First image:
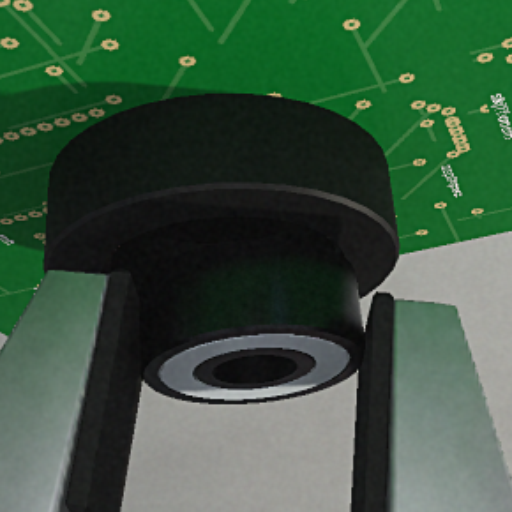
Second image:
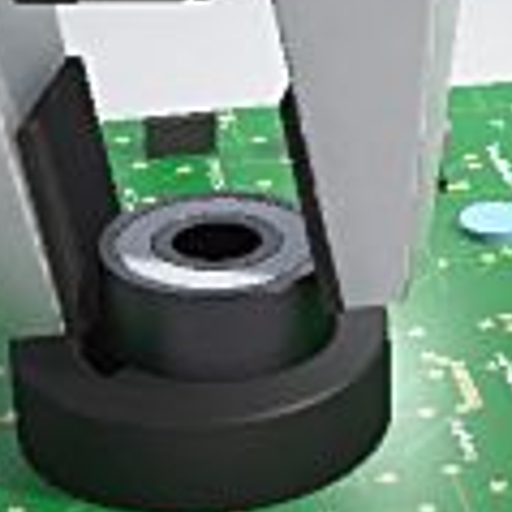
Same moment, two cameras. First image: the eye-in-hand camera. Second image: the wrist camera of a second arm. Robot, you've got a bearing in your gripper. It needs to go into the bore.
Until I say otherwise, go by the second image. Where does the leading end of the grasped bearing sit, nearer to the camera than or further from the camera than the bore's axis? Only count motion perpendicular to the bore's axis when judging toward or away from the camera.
Nearer
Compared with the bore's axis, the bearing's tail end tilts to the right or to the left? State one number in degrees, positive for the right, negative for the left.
1
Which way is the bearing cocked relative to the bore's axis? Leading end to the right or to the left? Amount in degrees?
Left, 1°
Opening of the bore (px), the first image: (225, 272)
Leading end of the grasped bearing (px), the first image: (248, 287)
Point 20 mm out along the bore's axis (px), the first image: (233, 468)
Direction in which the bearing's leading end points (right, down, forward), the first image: [-0.10, -0.85, 0.52]
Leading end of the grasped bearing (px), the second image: (219, 325)
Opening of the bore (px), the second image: (199, 327)
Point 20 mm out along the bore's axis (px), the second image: (188, 139)
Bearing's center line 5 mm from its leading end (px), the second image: (218, 278)
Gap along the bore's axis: 0.12 cm
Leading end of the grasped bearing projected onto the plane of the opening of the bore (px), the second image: (220, 336)
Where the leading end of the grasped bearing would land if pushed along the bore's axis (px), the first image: (248, 277)
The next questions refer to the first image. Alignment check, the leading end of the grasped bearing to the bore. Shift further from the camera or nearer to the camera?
Nearer
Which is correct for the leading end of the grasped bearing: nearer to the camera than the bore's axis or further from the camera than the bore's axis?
Further
